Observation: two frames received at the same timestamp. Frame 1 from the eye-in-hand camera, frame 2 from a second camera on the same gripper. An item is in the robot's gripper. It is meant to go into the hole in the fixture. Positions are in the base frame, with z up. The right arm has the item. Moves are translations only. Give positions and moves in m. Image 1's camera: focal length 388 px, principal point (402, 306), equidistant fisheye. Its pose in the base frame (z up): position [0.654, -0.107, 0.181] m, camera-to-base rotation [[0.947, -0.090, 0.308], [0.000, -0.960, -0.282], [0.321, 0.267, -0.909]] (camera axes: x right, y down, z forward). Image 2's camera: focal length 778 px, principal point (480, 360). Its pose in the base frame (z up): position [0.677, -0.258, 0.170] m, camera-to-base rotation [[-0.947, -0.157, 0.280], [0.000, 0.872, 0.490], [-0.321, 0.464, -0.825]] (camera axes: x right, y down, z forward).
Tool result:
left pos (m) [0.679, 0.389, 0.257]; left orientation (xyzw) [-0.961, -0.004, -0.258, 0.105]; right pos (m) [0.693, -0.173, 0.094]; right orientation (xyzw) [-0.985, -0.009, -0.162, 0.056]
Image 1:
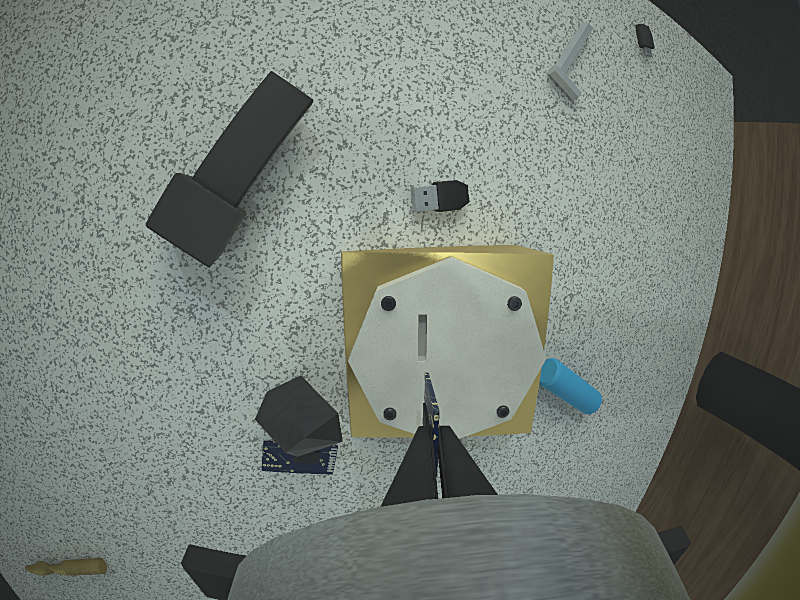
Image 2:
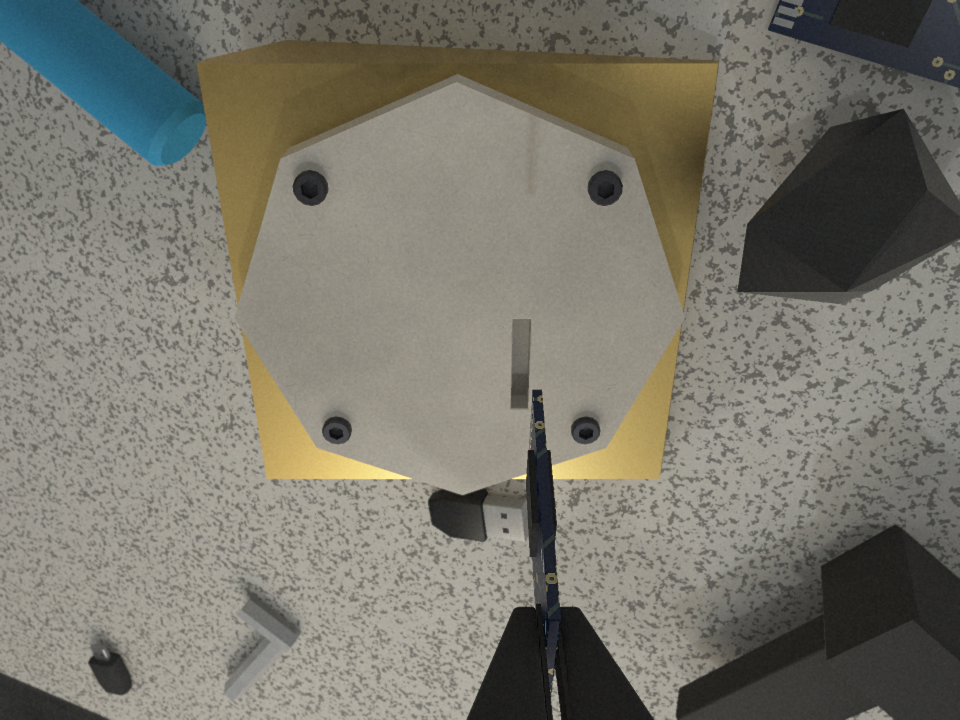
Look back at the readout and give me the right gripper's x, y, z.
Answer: [0.693, -0.173, 0.094]
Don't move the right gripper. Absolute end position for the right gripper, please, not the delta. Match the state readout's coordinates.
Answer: [0.693, -0.173, 0.094]
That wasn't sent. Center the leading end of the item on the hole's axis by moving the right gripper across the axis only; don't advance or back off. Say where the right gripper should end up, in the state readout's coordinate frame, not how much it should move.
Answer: [0.693, -0.164, 0.094]
